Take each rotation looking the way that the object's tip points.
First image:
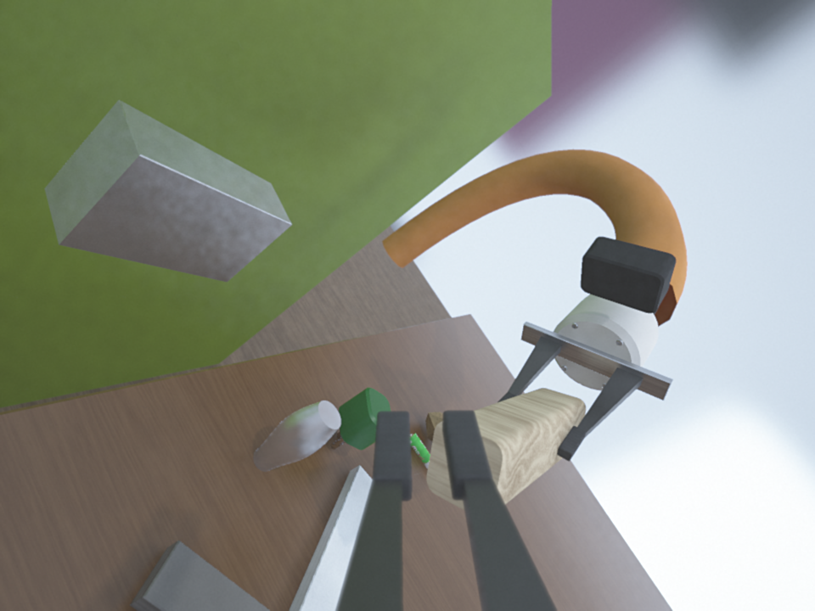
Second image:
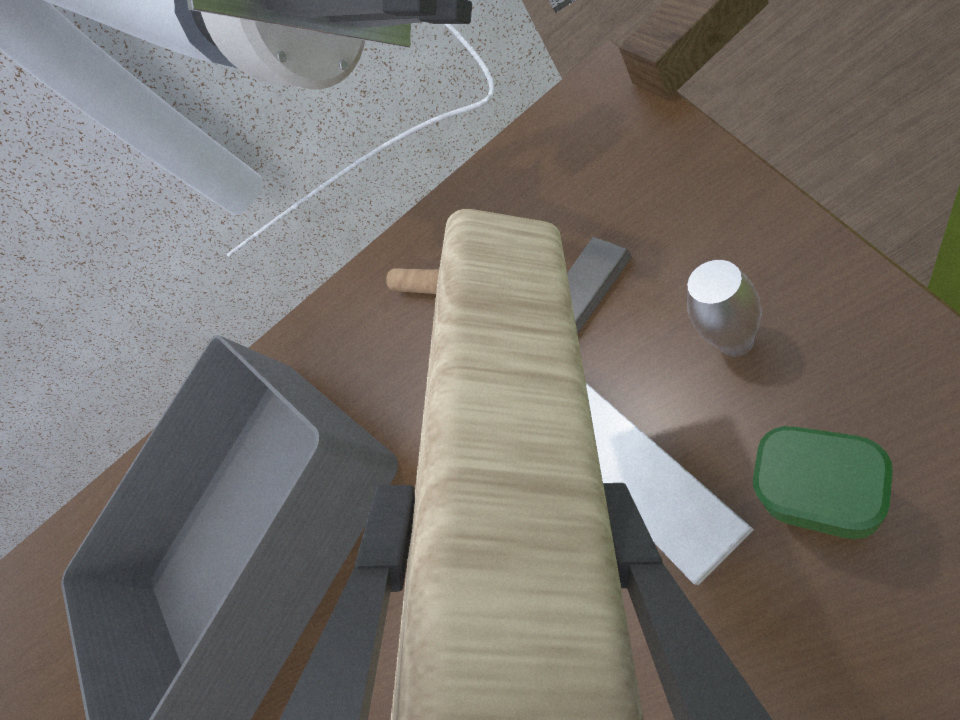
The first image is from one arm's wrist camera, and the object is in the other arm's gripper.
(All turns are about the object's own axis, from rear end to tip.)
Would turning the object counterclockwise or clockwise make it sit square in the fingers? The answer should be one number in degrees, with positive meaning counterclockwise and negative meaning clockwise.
9.8

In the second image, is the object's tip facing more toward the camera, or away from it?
Away
